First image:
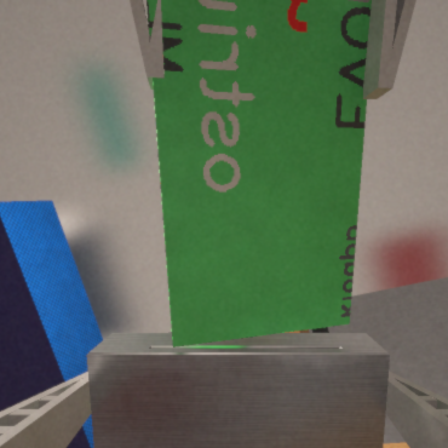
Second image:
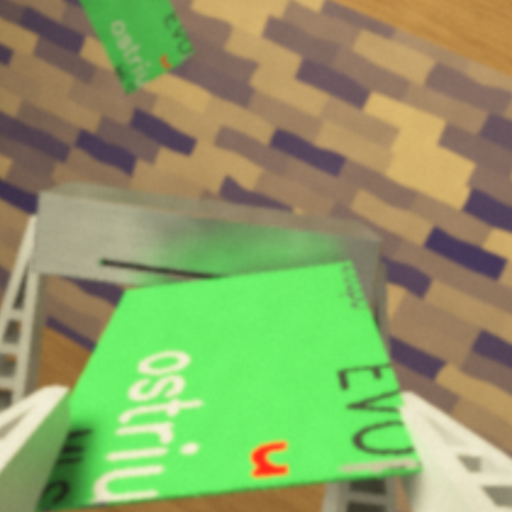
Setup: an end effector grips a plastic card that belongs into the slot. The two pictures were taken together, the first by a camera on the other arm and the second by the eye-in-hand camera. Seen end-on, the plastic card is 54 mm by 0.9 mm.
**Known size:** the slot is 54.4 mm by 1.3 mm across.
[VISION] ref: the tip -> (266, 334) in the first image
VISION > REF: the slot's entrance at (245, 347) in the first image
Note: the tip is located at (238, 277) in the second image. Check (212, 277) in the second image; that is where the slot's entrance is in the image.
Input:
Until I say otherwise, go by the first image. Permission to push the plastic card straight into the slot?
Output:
No. Tilt the plastic card's tail end 7 degrees away from the camera, pivoting on its tip. Turn it 16 degrees clockwise, as seen from its tail end. Move the plastic card 6 mm left and 2 mm toward the camera. Then slide it straight in.
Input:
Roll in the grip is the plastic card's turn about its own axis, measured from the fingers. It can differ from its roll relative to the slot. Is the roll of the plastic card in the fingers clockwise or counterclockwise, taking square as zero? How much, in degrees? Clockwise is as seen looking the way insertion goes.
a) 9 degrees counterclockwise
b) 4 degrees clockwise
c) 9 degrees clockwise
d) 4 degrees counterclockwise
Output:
a
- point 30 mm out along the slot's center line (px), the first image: (245, 242)
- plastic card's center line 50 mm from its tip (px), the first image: (267, 151)
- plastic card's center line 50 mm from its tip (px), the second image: (228, 369)
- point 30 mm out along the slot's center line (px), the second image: (207, 308)
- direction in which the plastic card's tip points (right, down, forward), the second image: [0.03, -0.27, 0.96]
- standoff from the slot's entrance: 3 mm
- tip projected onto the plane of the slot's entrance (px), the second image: (238, 275)
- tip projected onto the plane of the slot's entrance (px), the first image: (266, 345)
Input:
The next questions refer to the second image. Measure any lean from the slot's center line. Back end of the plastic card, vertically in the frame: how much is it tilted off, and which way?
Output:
7°, down
